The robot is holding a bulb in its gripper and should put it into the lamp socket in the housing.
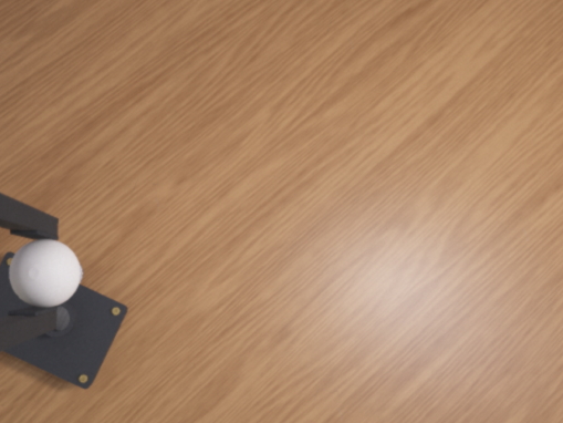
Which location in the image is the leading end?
(67, 273)
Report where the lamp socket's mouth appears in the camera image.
(56, 318)
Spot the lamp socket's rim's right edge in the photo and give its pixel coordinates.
(69, 318)
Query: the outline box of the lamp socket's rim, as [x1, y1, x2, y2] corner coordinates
[43, 305, 69, 331]
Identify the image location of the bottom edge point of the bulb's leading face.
(67, 288)
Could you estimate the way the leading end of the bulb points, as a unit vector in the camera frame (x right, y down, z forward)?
[0.01, 0.01, 1.00]
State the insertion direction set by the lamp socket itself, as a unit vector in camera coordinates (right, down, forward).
[-0.06, 0.10, 0.99]
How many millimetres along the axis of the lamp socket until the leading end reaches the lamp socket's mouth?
Hard to tell from nearly end-on: probably 54 to 81 mm. A side view would settle it.
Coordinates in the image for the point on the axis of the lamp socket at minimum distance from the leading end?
(20, 320)
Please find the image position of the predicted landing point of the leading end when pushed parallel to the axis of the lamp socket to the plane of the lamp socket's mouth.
(90, 284)
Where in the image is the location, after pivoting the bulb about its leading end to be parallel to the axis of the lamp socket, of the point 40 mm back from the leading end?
(44, 262)
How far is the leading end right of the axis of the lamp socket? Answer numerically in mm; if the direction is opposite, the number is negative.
19
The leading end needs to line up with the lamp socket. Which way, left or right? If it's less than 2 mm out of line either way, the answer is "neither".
Left
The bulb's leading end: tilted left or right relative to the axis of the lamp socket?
Right
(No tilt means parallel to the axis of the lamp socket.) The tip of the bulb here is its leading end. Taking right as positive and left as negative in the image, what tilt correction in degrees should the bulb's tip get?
-4.0°
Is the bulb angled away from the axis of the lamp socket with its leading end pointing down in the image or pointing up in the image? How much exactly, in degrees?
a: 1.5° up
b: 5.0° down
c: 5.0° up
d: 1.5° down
c
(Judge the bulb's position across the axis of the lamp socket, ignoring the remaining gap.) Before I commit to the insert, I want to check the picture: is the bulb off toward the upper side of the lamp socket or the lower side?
It's off toward the upper side in the picture.
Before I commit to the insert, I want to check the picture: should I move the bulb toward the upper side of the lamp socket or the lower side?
Move it toward the lower side in the picture.
